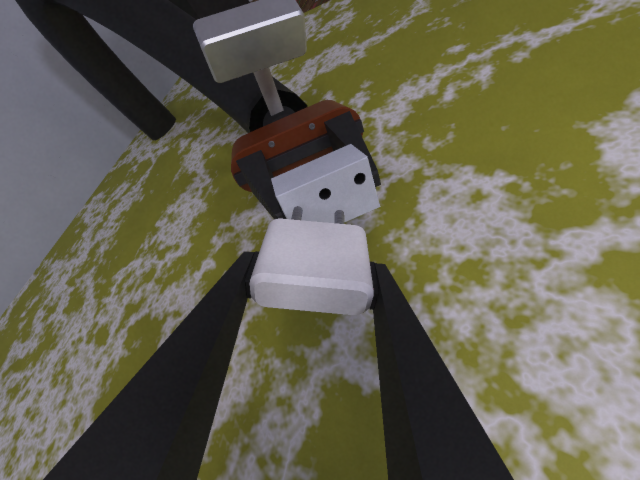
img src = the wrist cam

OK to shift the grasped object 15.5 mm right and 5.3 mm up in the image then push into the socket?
Not yet. Swing the grasped object's rear end 16° right and 5° up in the image, pivoting on its leading end. Roll it 23° counterclockwise, as seen from its rear end. Then make that move, and slide it straight in.
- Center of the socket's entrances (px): x=342, y=186
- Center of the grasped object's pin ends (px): x=318, y=211
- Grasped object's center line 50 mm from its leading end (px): x=311, y=292
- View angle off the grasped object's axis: 31°
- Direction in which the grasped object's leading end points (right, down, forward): [0.07, -0.59, 0.81]
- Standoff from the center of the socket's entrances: 14.6 mm
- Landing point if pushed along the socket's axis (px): x=312, y=198
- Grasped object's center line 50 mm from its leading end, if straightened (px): x=354, y=280
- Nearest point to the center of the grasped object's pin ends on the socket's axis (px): x=351, y=198
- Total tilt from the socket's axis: 17°
